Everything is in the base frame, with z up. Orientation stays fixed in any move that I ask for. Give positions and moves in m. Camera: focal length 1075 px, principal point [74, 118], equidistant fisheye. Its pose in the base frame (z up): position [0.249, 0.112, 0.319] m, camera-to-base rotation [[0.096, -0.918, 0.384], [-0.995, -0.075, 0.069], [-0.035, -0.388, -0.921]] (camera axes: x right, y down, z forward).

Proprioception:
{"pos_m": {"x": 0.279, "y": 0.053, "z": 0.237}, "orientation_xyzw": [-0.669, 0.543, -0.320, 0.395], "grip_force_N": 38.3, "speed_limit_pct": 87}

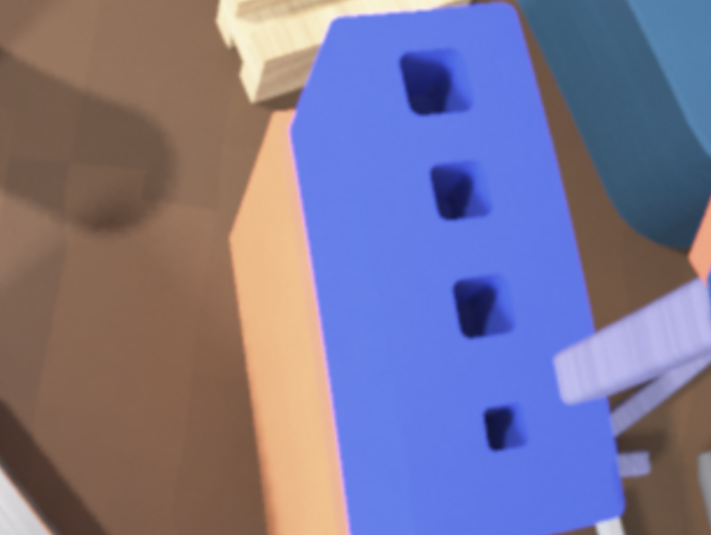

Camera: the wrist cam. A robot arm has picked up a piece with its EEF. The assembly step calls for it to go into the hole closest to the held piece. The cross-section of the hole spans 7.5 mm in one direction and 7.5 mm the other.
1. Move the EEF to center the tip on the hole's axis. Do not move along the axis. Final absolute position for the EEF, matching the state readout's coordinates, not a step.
{"x": 0.277, "y": 0.051, "z": 0.237}
